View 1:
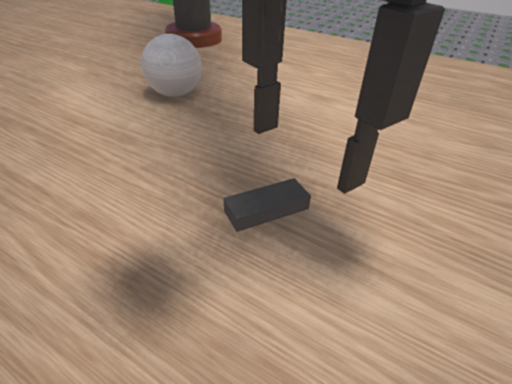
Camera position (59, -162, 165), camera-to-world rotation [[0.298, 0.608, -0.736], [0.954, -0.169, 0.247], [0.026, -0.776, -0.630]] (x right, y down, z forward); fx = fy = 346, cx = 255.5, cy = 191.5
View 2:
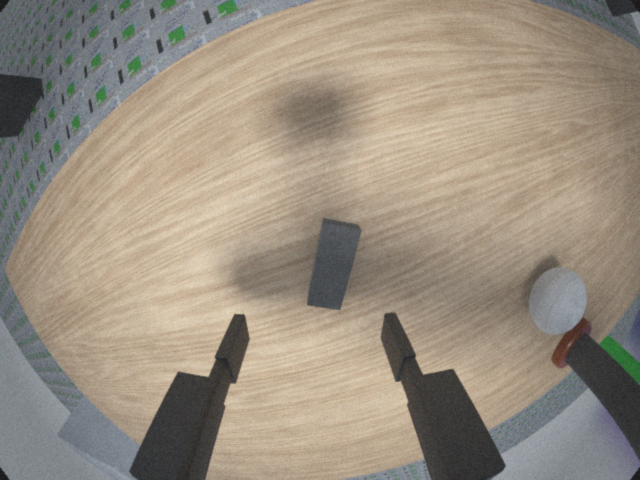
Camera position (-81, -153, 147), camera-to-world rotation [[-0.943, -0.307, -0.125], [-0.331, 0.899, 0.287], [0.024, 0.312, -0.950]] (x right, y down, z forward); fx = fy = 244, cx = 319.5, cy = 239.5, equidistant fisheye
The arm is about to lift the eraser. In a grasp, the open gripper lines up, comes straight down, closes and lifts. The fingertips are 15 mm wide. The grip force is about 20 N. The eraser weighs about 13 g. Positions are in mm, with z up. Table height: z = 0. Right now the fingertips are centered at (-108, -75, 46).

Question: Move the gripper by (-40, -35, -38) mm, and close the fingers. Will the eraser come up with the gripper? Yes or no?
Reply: No

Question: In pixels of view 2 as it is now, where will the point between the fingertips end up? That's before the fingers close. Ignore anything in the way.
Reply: (390, 263)

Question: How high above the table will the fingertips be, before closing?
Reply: 9 mm
